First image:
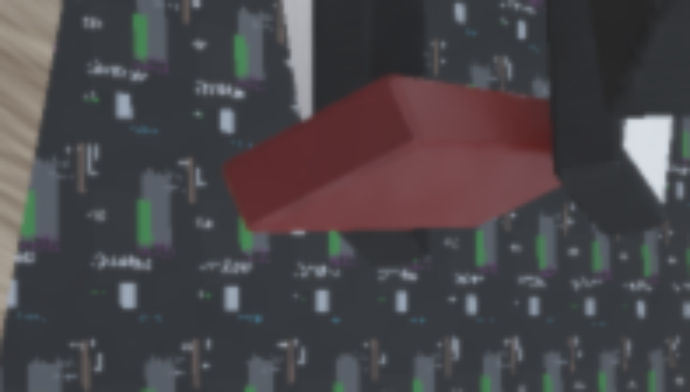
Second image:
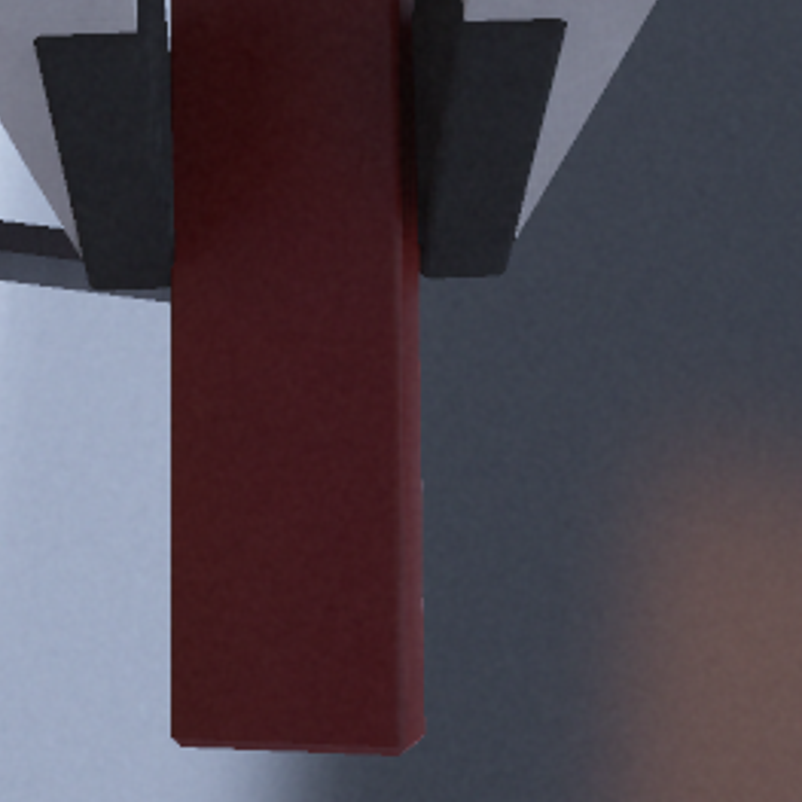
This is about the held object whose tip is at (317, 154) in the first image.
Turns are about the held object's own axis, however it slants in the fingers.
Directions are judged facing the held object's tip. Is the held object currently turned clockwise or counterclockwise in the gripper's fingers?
counterclockwise
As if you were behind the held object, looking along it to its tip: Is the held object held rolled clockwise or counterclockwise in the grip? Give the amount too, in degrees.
18° clockwise
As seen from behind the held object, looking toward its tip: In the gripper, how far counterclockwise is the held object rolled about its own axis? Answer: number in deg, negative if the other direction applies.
-18
